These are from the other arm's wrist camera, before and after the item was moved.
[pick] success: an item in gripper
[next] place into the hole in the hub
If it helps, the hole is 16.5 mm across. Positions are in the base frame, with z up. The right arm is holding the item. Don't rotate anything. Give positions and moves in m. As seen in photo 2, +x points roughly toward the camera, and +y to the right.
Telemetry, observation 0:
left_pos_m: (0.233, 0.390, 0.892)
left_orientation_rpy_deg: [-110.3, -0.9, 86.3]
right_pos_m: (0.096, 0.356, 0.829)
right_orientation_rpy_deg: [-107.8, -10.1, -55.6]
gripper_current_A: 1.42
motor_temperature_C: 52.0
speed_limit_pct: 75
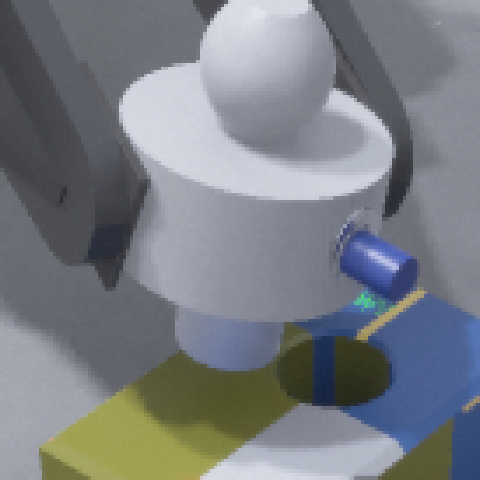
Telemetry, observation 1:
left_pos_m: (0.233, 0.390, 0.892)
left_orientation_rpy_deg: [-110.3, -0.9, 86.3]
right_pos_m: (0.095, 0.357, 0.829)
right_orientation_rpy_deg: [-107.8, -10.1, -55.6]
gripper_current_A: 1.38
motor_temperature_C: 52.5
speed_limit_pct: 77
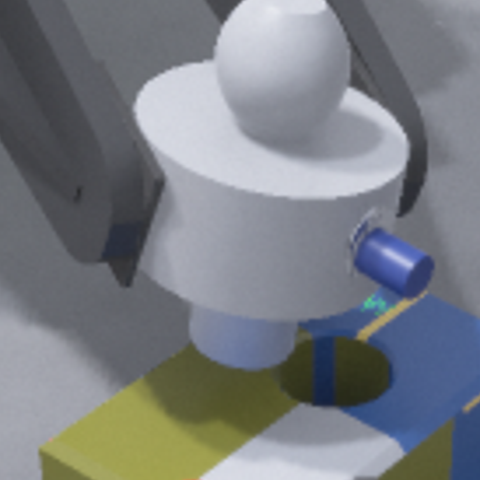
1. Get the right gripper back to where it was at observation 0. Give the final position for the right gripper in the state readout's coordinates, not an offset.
(0.096, 0.356, 0.829)
